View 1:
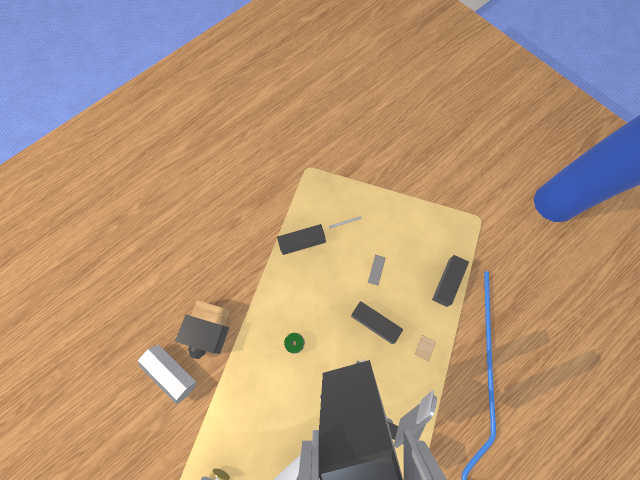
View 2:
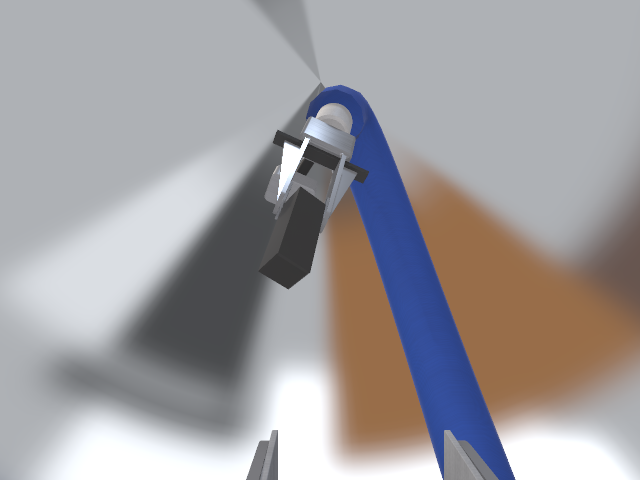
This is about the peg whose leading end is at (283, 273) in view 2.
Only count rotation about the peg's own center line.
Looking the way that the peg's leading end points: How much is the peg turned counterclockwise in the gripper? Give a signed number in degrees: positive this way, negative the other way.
16

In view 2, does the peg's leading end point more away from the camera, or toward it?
toward

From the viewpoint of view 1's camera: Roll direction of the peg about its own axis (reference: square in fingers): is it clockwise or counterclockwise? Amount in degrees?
counterclockwise, 16 degrees
